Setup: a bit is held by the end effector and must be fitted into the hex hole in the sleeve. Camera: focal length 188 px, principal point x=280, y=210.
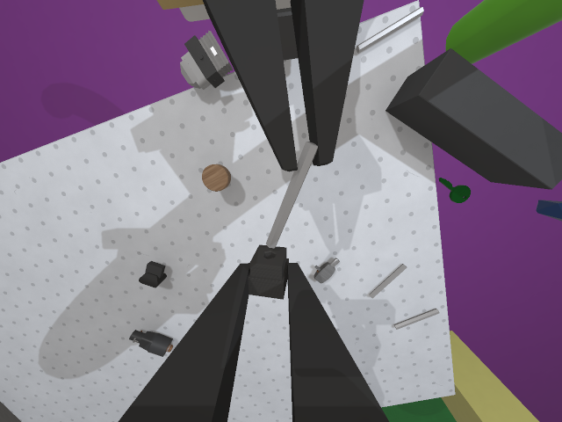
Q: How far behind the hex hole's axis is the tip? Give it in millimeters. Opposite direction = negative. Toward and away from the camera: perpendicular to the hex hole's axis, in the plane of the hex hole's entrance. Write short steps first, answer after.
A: Tip at x=270, y=245, hex hole at x=269, y=254
Gap along the axis ≈ 5.3 mm
Pushed straight in, it lands at x=270, y=251
Its miss has a component of 2.7 px away from the viewer
Scale that way ≈ 0.86 px/mm
Offset = 2.7 / 0.86 = 3.1 mm
=> +3.1

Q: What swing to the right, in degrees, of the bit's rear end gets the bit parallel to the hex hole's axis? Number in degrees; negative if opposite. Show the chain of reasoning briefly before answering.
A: Tip at x=270, y=245
50 mm back along its center line: x=299, y=176
If it were straight, that would be at x=269, y=168
The difference has a component of 28.1 px to the right
At about 1.81 px/mm, that's 28.1 / 1.81 = 15.5 mm
Its rear end leans asin(15.5 / 50) = 18° that way, so its tip points to the left
=> -18

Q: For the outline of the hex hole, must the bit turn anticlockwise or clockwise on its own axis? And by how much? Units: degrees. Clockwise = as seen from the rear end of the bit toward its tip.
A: Unclear from this view: probably between 22 degrees clockwise and 14 degrees anticlockwise. I'd look again from closer, or from another side.

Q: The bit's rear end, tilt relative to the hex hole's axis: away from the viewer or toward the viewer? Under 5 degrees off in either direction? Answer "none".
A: toward
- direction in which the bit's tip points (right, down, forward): [-0.33, 0.82, 0.47]
